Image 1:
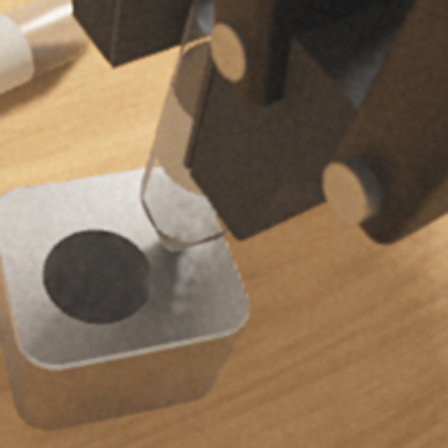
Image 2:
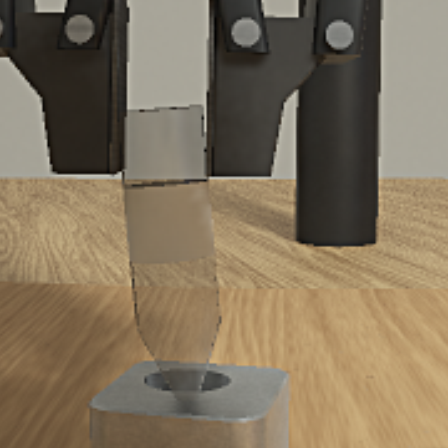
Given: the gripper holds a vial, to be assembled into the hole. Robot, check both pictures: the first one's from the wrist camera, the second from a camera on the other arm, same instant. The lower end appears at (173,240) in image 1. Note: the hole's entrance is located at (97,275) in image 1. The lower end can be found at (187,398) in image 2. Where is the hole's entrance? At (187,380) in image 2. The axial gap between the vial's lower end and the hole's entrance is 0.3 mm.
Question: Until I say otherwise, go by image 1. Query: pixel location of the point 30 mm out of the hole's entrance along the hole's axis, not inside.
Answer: (120,144)

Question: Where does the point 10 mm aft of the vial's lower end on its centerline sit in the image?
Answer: (187,207)

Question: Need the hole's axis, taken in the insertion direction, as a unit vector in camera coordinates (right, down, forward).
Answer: [-0.03, 0.64, 0.77]

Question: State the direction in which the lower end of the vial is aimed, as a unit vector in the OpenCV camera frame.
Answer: [-0.05, 0.56, 0.82]

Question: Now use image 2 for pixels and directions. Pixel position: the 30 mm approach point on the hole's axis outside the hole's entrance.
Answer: (186,220)

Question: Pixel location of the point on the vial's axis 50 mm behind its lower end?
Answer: (159,109)

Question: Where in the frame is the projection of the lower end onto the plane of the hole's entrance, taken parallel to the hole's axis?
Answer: (187,400)

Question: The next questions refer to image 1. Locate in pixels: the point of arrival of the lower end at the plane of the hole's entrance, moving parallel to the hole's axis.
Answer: (173,241)

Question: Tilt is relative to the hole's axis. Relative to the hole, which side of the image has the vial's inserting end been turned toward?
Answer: Left

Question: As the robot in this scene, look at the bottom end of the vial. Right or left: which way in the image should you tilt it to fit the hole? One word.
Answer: right

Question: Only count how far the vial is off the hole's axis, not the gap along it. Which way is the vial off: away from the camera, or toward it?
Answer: away

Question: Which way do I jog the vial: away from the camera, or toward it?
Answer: toward

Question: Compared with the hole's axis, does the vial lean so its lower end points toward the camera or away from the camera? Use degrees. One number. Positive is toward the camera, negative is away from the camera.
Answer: -5
